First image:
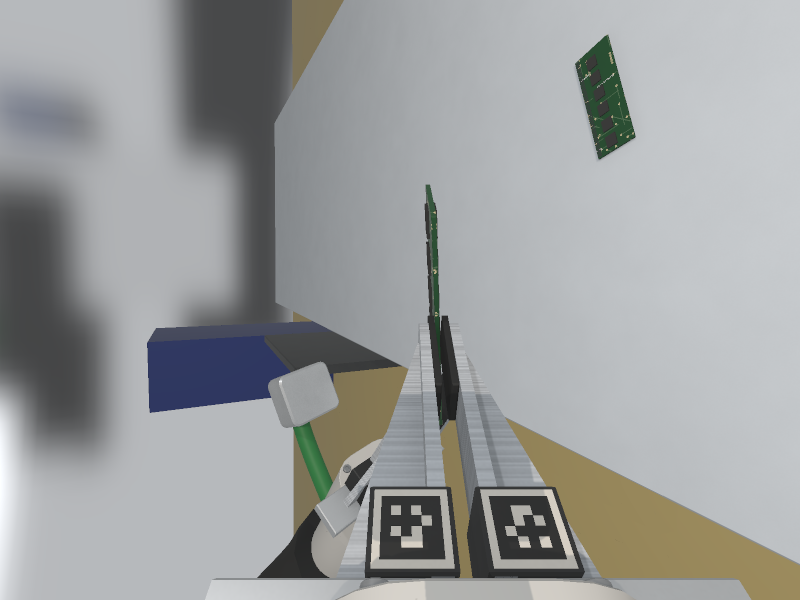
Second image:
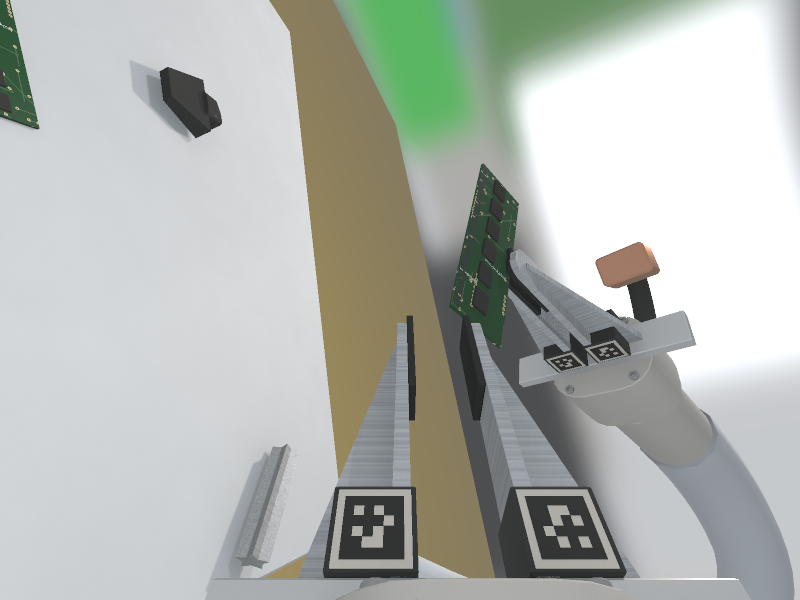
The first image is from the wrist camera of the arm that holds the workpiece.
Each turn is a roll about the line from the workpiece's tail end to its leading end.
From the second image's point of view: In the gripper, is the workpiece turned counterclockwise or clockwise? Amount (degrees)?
Clockwise, 4.3°
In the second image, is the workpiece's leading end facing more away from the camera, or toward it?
Toward
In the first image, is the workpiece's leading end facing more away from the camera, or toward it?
Away
